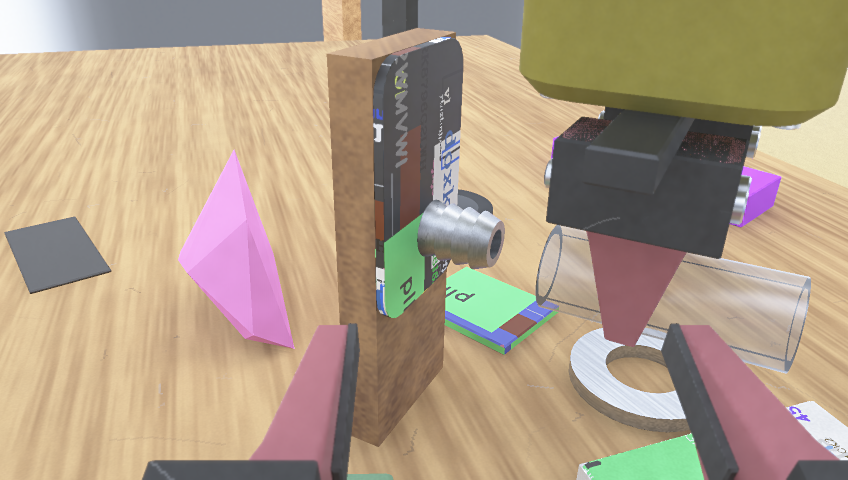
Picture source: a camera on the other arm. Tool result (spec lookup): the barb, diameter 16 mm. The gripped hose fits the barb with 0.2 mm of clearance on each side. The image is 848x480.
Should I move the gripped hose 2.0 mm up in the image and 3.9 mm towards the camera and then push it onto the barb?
No. That move goes the wrong way. Shift the gripped hose 2.0 mm up in the image and 3.9 mm away from the camera. Then push it straight on.
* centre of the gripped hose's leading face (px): (549, 265)
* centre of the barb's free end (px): (495, 244)
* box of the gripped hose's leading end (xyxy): [535, 223, 562, 306]
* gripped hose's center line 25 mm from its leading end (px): (654, 290)
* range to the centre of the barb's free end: 17.0 cm
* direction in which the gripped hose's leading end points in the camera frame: [-0.89, -0.22, 0.41]
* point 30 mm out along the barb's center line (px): (610, 272)
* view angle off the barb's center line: 72.2°
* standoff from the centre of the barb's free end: 15.9 mm
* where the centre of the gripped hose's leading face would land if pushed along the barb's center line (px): (489, 250)
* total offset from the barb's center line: 4.4 mm
